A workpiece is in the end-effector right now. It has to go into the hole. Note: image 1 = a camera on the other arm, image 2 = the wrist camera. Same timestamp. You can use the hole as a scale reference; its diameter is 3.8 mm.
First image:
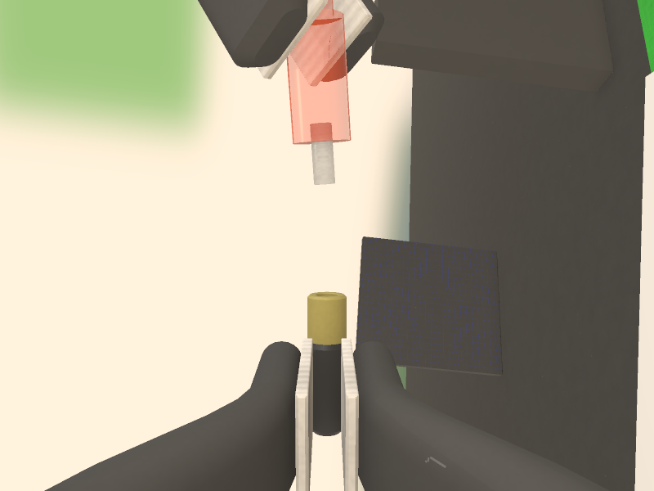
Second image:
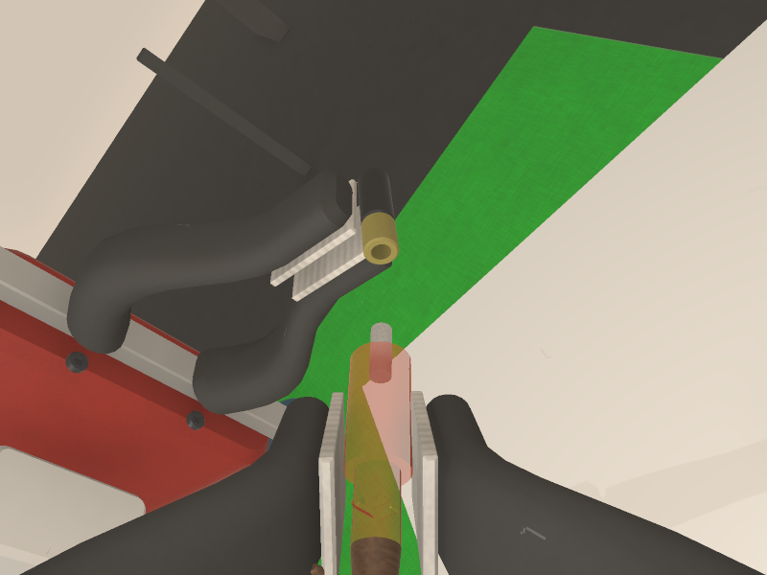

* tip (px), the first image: [324, 184]
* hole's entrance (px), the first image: [326, 294]
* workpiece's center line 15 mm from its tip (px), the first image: [318, 92]
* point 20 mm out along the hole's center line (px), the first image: [326, 177]
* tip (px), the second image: [381, 329]
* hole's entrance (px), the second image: [381, 252]
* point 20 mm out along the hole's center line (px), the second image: [390, 331]
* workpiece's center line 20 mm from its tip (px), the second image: [378, 431]
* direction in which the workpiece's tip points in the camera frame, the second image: [0.02, -0.69, 0.72]
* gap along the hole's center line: 19 mm
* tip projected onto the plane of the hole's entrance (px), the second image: [374, 255]
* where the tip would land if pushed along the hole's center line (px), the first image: [324, 295]
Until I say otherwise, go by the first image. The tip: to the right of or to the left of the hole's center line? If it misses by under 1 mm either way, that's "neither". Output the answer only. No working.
neither
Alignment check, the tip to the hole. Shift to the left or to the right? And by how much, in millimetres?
0 mm
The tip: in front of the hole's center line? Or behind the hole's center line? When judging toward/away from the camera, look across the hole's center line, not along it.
in front
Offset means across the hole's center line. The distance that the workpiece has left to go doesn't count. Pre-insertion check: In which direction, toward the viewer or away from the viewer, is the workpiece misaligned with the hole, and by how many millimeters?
Toward the viewer, 1 mm
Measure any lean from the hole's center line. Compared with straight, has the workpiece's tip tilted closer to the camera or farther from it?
Farther from the camera.
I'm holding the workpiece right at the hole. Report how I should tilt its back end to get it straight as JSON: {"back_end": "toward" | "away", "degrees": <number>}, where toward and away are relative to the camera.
{"back_end": "away", "degrees": 4}
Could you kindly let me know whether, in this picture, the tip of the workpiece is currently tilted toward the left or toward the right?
The tip is tilted toward the right.
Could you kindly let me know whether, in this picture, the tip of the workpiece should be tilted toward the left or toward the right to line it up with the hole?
The tip should be tilted toward the left.
